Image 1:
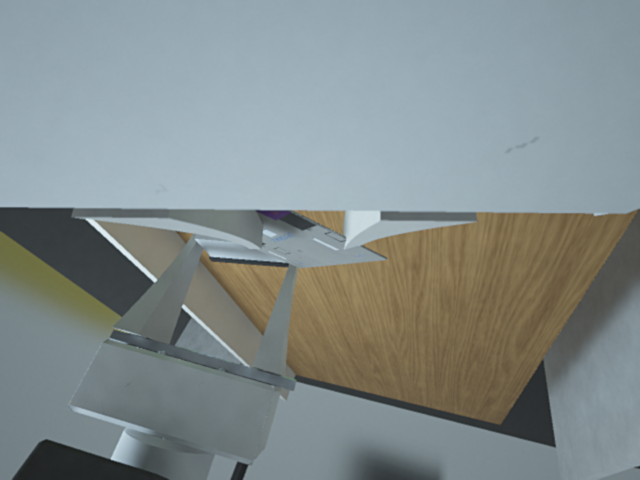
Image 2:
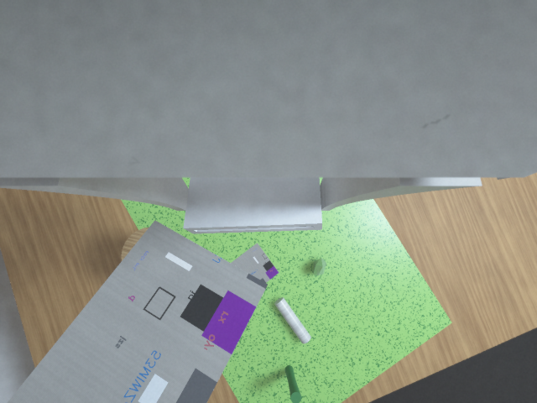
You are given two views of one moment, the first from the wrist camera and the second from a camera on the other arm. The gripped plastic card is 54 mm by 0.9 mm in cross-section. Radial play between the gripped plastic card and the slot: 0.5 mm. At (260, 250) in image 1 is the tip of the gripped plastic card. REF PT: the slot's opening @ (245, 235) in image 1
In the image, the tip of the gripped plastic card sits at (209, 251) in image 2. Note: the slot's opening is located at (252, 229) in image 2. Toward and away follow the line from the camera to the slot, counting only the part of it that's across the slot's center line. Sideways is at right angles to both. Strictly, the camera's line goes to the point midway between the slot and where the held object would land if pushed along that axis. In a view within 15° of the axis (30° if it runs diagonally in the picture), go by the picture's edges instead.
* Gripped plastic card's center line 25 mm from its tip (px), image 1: (274, 246)
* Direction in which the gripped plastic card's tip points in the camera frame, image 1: [-0.44, 0.12, 0.89]
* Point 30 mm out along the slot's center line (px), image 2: (249, 298)
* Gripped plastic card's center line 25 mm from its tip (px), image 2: (170, 309)
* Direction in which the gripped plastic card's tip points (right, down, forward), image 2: [0.47, -0.78, 0.42]
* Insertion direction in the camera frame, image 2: [0.01, -0.93, 0.36]
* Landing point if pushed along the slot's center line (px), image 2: (212, 221)
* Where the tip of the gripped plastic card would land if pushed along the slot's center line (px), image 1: (263, 257)

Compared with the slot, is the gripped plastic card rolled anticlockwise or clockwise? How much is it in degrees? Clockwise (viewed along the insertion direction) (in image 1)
13° clockwise

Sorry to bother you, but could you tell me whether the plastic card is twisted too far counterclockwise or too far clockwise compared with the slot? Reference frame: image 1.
Clockwise

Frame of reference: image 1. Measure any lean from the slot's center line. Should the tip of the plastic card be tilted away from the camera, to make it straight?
No

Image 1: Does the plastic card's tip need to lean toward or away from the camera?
It needs to lean toward the camera.

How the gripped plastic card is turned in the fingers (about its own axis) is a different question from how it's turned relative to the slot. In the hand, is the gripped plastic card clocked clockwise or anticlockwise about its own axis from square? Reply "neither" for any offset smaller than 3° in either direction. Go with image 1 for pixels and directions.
Clockwise

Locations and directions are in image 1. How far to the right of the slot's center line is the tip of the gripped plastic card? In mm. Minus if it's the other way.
4.6

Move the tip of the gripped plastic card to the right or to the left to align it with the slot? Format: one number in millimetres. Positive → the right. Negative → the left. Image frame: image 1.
-4.6

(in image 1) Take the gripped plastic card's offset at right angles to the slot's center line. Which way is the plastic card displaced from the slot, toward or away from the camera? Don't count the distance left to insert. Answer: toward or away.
toward

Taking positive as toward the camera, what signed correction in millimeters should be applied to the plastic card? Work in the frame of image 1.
-19.2 mm

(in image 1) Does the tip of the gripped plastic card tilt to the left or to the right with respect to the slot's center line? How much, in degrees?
16° left

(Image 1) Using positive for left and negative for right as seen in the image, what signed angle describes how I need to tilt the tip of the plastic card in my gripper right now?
-16°

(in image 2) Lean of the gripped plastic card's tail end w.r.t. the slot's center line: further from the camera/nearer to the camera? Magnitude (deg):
3° nearer

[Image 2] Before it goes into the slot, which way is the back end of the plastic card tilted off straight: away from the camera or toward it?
The back end is tilted 3° toward the camera.
